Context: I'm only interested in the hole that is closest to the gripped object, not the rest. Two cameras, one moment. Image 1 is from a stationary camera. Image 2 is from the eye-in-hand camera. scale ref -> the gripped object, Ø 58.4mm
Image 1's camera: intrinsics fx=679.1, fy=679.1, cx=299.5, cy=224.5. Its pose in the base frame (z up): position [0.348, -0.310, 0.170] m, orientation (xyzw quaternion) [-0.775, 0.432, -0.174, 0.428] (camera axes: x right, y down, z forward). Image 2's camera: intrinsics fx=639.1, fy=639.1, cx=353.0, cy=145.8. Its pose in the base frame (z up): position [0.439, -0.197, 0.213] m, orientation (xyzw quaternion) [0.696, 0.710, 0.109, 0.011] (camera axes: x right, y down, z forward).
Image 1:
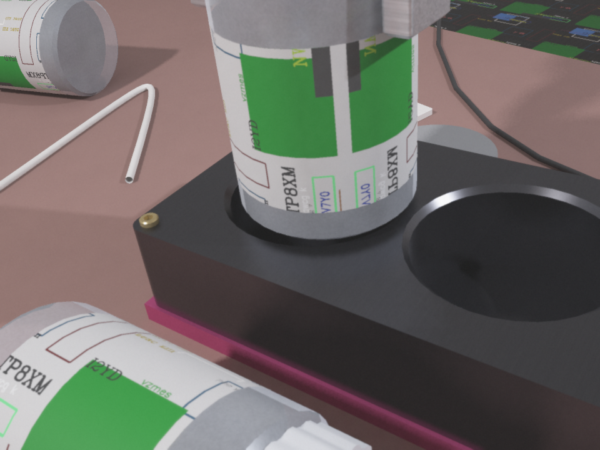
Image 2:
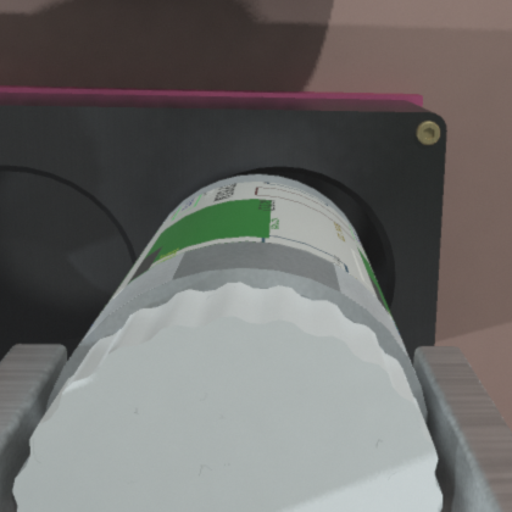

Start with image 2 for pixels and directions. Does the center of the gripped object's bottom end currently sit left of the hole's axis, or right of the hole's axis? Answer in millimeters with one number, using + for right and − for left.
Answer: -6
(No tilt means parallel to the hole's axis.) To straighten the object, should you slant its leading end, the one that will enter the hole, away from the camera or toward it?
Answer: toward
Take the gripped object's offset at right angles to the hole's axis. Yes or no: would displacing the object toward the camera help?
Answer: No
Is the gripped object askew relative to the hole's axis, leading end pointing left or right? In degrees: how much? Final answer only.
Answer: Right, 1°
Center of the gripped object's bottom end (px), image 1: [328, 188]
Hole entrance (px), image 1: [318, 188]
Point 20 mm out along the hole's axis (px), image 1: [312, 136]
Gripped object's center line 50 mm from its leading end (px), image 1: [315, 46]
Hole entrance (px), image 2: [278, 283]
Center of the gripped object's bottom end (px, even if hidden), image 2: [258, 280]
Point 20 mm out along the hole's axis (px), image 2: [280, 314]
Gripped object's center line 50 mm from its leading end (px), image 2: [249, 371]
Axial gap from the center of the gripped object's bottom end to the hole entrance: 3 mm
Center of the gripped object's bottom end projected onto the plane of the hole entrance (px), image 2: [258, 276]
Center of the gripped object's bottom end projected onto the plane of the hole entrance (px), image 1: [328, 195]
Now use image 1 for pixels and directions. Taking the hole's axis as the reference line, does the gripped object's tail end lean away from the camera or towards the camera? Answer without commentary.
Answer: Towards
